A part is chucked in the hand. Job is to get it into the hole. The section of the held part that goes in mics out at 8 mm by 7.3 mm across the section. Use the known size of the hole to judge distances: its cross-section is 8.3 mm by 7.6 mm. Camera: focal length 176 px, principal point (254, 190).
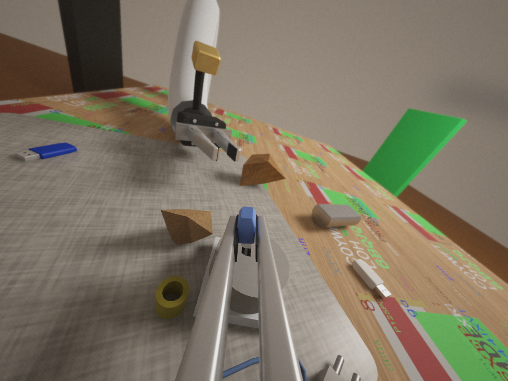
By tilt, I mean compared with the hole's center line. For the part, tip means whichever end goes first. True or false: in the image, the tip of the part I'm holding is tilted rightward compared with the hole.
True
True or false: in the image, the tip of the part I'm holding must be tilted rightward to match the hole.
False
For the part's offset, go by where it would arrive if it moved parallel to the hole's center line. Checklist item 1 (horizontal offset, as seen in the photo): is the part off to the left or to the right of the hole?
Left
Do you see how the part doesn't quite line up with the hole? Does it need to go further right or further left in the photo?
It needs to go further right.
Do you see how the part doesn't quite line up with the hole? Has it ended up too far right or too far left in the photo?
It's ended up too far left.
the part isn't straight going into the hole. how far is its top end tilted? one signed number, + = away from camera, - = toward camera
-16°
